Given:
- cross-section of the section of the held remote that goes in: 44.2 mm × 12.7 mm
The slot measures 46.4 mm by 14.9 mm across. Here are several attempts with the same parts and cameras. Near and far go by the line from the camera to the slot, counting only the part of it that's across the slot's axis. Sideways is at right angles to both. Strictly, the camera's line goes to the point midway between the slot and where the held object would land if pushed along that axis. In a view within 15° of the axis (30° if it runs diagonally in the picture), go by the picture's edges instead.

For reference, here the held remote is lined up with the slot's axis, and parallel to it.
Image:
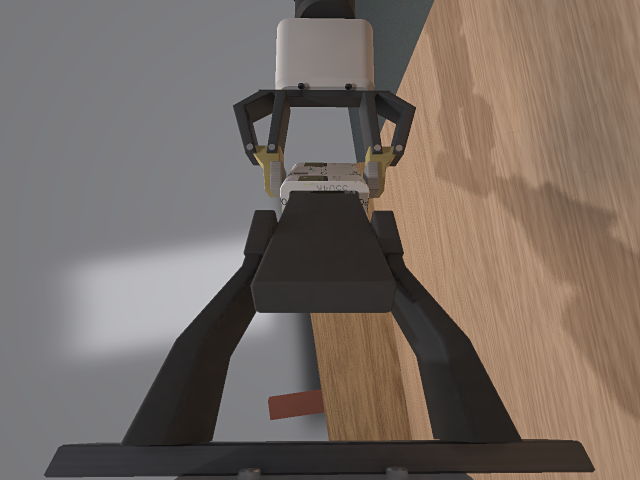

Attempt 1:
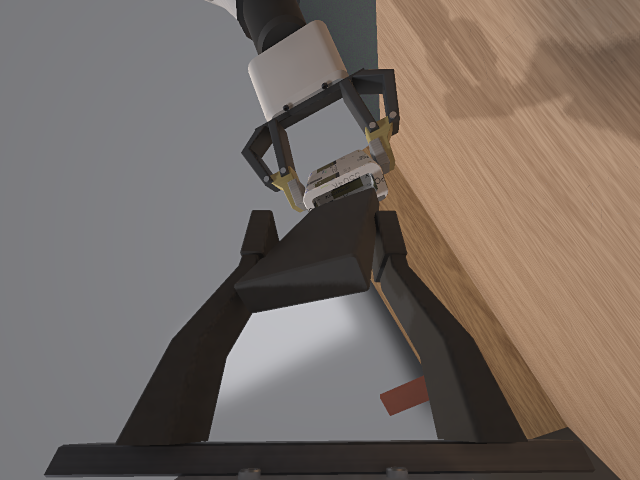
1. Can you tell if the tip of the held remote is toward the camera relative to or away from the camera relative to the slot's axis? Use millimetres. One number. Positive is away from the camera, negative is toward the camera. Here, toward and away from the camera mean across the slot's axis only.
3.0
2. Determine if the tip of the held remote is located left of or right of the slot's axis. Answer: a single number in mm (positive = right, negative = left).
-1.8
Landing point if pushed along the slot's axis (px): (343, 199)
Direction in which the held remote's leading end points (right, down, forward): [0.23, -0.41, 0.88]

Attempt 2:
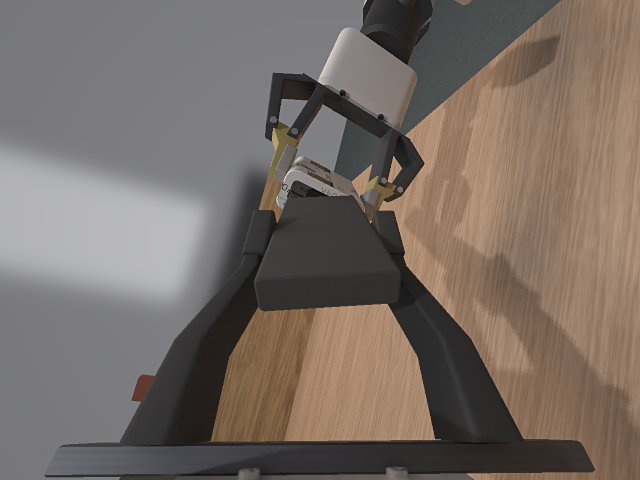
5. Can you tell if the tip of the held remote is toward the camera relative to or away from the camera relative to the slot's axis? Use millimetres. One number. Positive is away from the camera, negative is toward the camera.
-0.3
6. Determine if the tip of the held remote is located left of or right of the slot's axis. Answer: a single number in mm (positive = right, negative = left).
-0.6
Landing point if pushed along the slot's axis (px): (320, 204)
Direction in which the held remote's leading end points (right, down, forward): [-0.05, -0.43, 0.90]

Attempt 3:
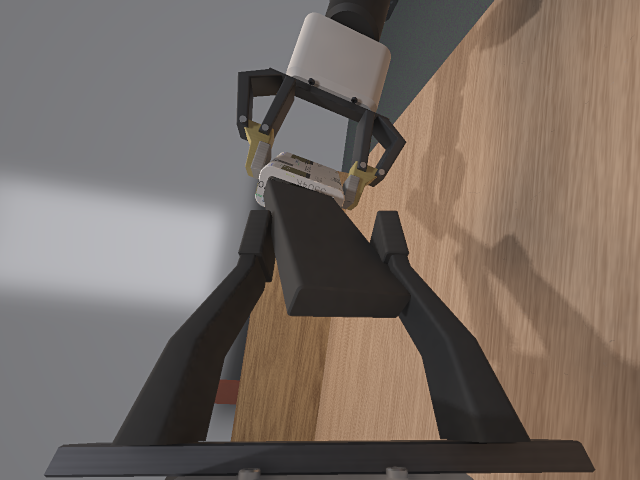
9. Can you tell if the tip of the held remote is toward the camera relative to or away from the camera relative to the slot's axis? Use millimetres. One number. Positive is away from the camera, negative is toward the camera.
-2.6
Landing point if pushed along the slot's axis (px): (300, 193)
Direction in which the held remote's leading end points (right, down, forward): [-0.29, -0.54, 0.79]

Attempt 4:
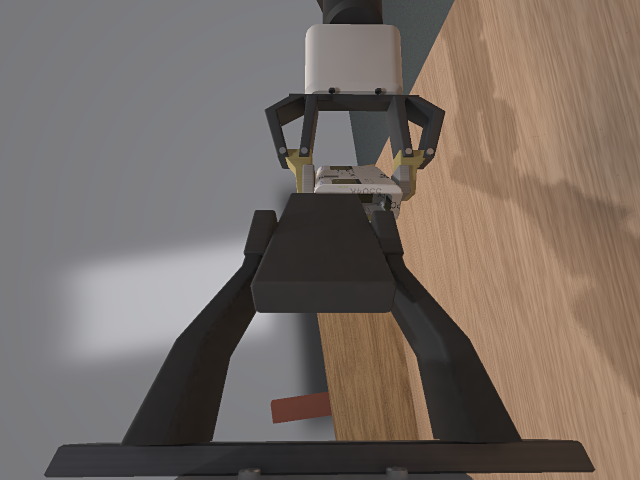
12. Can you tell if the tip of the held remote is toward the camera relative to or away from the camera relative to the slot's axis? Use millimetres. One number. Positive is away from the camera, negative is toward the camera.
-6.7
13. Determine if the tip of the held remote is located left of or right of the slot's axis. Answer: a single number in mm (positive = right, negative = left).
-21.1
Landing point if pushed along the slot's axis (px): (324, 201)
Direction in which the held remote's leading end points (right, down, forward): [-0.01, -0.48, 0.88]

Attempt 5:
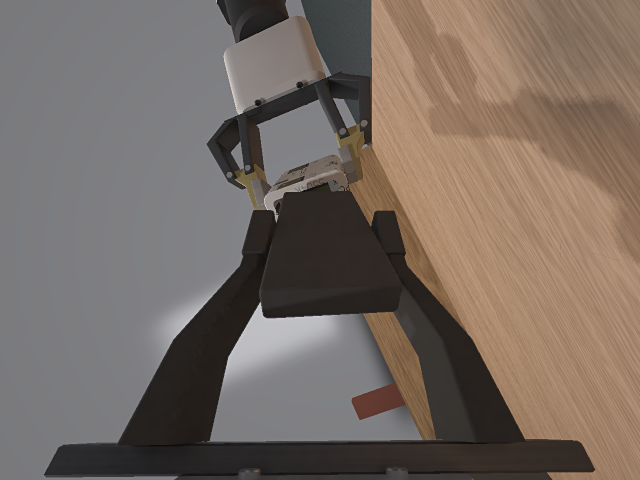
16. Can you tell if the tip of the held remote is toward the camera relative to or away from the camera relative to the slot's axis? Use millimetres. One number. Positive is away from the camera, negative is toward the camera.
-3.2
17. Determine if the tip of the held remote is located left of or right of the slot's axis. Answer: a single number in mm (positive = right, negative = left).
7.2
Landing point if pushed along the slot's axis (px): (318, 197)
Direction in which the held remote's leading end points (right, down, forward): [-0.08, -0.50, 0.86]

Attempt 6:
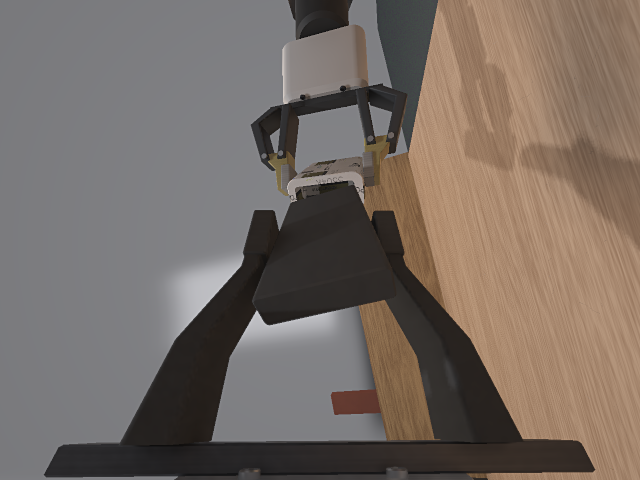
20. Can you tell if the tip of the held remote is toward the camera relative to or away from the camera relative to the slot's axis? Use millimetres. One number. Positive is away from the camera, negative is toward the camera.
-3.9
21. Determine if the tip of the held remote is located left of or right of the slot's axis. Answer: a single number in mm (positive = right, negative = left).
2.8
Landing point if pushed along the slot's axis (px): (330, 190)
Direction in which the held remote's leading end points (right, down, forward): [-0.01, -0.48, 0.88]

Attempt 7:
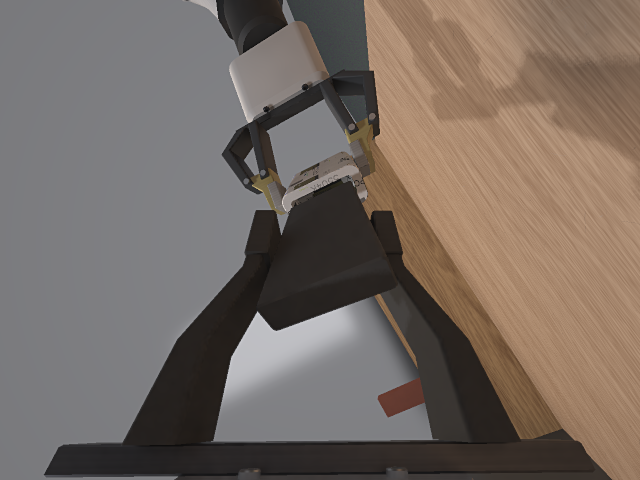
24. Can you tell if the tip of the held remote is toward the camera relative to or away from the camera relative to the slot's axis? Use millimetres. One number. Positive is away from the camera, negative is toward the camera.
0.1
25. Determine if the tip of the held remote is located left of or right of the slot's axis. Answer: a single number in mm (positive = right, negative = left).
-0.2
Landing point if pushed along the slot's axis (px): (323, 198)
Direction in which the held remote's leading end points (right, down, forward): [-0.02, -0.47, 0.88]
